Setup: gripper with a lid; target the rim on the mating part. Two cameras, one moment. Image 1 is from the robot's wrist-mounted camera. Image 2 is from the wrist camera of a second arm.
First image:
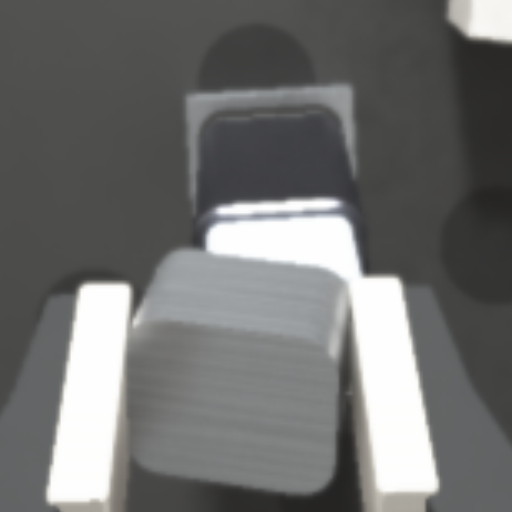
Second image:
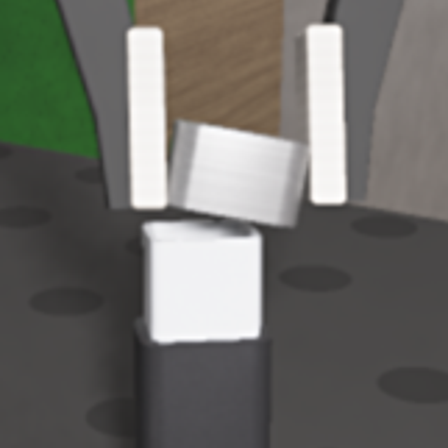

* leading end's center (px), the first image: (253, 328)
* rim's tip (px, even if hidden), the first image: (287, 340)
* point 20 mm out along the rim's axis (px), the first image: (294, 430)
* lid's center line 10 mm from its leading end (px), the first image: (237, 380)
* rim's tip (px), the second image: (200, 230)
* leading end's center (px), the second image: (226, 212)
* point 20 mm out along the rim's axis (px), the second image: (200, 122)
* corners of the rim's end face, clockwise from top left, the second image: (142, 223), (246, 219), (262, 238), (152, 242)
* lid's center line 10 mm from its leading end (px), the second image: (236, 158)
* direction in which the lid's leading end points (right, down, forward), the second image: [-0.18, 0.98, 0.08]
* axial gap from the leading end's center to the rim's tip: 4.1 mm
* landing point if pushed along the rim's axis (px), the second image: (226, 234)
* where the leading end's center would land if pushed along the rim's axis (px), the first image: (252, 312)
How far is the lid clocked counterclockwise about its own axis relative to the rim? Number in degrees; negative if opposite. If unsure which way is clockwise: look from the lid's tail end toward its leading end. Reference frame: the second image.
-5
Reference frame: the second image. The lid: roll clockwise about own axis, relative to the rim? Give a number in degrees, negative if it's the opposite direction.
5
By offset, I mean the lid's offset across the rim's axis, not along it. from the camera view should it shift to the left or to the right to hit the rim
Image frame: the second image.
to the left
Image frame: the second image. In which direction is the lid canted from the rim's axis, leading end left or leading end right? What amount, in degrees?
left, 11 degrees
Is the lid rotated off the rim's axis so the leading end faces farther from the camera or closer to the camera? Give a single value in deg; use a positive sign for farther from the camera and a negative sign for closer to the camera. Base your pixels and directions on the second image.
-8
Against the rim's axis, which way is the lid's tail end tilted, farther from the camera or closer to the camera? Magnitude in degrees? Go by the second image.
farther, 8 degrees
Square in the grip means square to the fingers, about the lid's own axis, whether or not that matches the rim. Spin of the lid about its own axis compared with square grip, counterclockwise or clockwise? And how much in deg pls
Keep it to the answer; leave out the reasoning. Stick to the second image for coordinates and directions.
clockwise, 2 degrees
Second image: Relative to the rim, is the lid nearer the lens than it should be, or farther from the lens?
Nearer
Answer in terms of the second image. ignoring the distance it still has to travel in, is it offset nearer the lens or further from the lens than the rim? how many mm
nearer the lens, 3.1 mm
